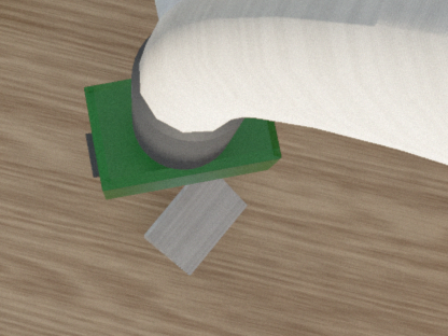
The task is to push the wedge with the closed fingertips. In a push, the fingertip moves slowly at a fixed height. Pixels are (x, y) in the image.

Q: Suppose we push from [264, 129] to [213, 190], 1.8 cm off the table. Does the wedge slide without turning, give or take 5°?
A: Yes.
